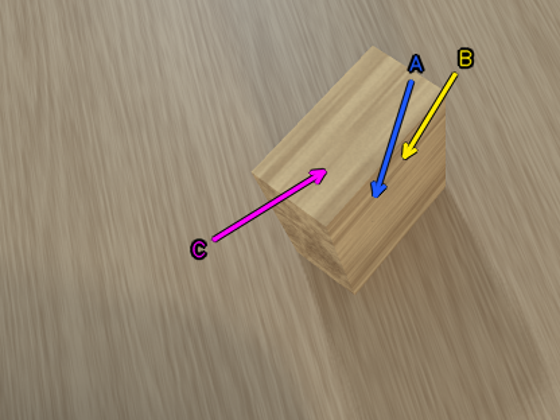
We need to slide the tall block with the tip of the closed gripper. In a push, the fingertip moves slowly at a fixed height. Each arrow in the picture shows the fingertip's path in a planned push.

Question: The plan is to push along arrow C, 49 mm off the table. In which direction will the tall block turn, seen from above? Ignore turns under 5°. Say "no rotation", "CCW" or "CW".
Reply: no rotation
